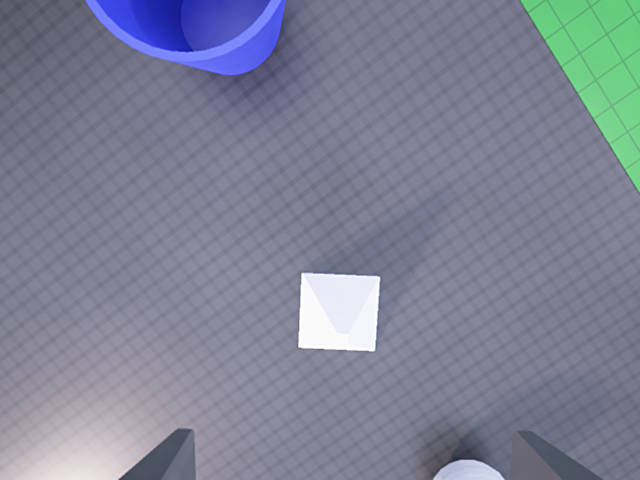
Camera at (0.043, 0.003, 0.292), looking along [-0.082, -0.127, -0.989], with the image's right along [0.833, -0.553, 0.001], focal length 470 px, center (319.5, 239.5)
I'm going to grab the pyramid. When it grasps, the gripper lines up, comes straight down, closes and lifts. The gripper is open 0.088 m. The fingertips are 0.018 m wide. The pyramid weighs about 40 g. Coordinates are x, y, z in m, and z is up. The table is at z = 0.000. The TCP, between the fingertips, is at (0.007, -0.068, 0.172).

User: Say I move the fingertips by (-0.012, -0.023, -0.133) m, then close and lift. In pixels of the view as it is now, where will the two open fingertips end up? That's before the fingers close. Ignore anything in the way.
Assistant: (263, 354) and (418, 355)

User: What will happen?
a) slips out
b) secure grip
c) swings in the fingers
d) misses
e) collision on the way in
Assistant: b
